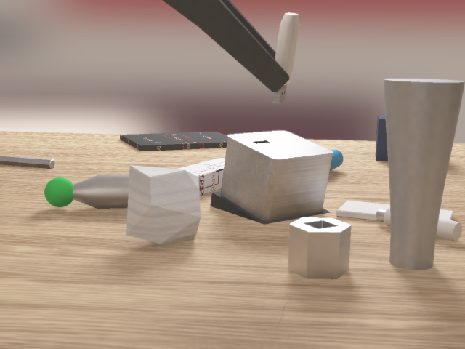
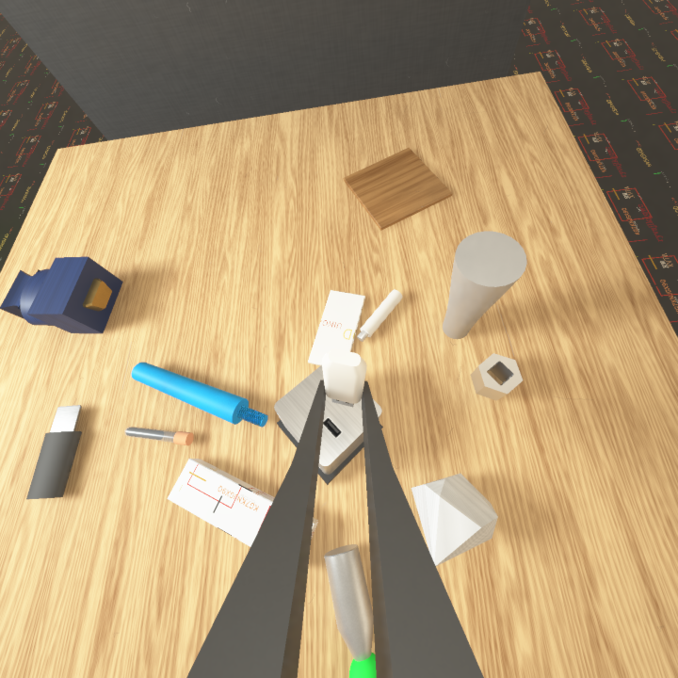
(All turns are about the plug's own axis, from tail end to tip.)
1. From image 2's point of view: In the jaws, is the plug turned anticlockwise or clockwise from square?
clockwise
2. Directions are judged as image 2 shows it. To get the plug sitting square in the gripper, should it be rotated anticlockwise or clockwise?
anticlockwise
